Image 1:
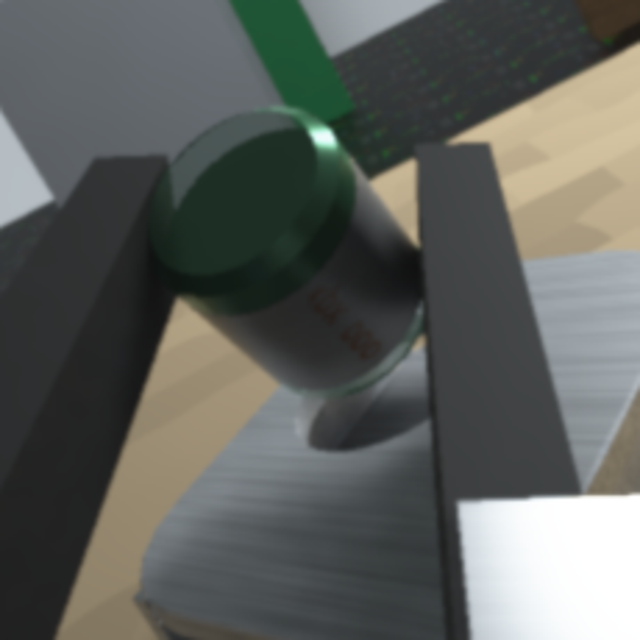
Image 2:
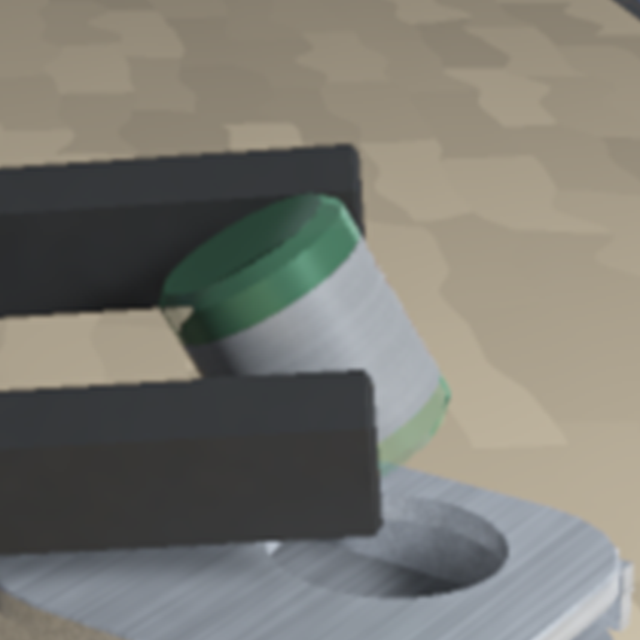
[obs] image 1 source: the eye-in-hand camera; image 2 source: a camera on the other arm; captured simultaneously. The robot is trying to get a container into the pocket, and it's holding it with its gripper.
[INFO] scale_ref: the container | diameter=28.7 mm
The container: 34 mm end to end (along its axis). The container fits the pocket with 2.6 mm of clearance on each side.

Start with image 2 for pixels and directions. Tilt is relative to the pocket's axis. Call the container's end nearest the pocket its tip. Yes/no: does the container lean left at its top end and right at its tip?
yes
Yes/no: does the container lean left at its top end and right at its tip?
yes
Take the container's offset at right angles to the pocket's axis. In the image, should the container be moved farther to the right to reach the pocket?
Yes
